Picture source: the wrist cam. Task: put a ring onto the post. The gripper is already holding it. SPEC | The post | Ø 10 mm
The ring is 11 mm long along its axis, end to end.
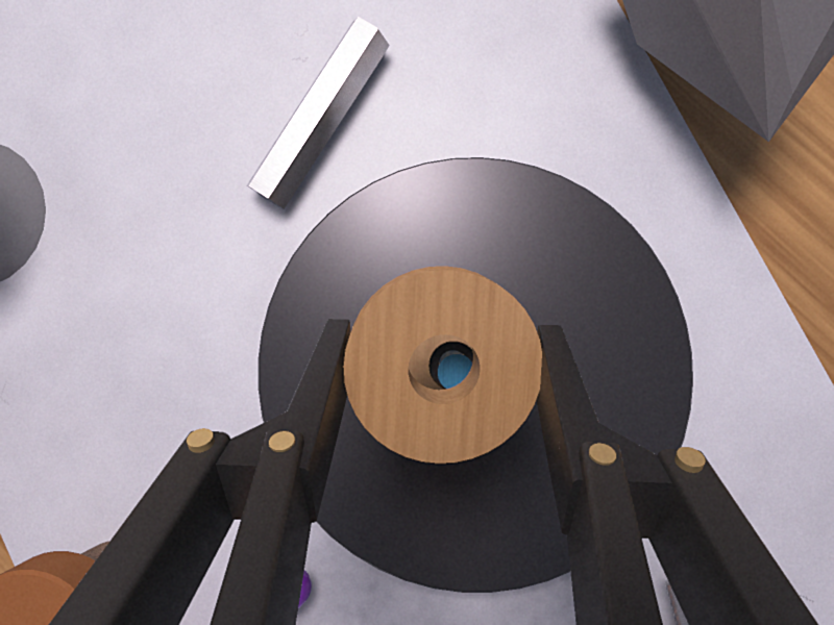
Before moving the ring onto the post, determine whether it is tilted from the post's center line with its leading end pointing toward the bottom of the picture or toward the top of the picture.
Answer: up
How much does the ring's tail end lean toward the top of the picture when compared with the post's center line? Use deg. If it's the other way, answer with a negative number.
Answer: -13
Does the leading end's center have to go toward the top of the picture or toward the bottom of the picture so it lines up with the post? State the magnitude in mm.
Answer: down, 4 mm
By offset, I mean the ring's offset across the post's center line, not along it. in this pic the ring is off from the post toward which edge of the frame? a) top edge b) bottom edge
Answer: a
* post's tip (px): (456, 372)
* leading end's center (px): (440, 357)
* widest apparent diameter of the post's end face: 38 px
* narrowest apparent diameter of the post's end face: 37 px
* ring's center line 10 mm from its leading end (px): (443, 369)
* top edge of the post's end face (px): (456, 353)
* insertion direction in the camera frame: [0.05, 0.05, 1.00]
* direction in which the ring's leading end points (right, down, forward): [-0.05, -0.18, 0.98]
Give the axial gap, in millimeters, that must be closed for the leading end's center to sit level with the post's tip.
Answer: Unclear from nearly end-on: about 6 to 21 mm. A side view would settle it.
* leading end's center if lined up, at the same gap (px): (457, 374)
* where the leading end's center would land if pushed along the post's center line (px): (440, 356)
